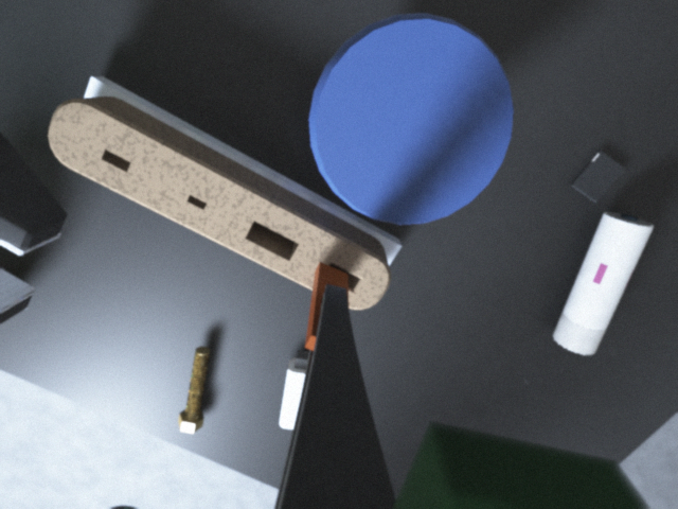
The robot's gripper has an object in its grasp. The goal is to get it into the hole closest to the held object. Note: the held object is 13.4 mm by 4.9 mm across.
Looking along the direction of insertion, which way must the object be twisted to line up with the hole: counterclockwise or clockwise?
clockwise

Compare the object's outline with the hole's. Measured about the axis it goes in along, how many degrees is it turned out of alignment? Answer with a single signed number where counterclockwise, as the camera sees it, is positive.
+3 degrees

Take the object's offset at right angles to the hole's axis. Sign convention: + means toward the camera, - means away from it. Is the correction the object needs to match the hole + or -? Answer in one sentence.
The correction is -.

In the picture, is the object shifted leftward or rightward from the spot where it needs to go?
It's shifted leftward.

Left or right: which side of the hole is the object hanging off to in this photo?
left

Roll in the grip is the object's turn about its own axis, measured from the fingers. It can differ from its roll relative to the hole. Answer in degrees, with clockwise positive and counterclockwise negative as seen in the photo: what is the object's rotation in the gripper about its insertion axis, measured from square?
+11°
